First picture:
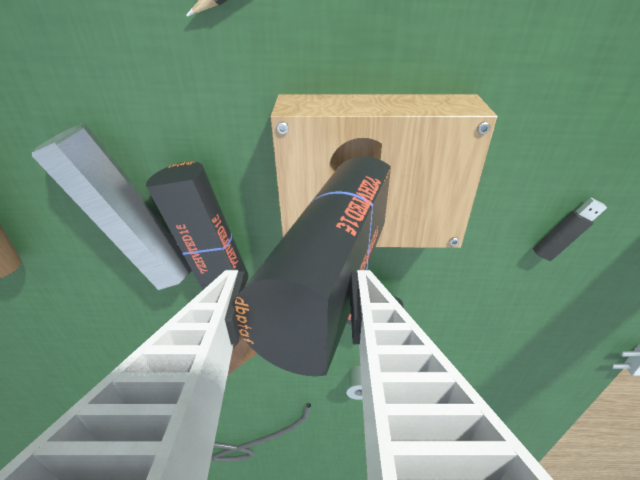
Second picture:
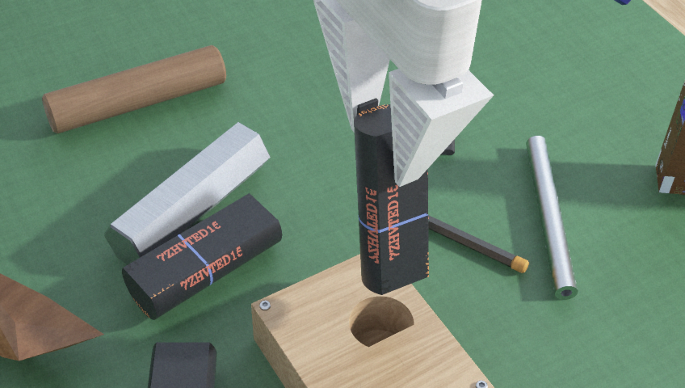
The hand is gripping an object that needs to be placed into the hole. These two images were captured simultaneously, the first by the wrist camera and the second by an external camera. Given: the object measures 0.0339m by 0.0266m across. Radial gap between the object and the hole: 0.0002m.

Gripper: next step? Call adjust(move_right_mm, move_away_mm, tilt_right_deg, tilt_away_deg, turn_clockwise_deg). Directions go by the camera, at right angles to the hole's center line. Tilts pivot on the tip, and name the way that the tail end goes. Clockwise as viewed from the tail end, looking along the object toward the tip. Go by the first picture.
adjust(-1.0, 6.0, 16, 8, 0)
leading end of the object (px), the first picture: (366, 193)
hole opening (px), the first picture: (361, 168)
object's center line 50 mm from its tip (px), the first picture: (333, 254)
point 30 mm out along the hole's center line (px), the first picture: (364, 199)
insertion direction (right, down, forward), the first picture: [0.02, -0.63, 0.78]
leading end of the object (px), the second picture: (395, 276)
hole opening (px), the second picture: (381, 322)
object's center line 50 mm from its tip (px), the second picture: (392, 190)
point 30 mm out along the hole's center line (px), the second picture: (384, 287)
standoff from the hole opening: 35.1 mm
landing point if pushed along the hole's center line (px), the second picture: (391, 317)
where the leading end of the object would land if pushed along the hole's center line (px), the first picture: (361, 158)
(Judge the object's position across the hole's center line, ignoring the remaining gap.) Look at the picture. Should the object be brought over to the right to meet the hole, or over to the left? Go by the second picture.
left
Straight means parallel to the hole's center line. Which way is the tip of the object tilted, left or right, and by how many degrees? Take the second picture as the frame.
Right, 6 degrees
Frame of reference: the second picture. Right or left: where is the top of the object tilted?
left
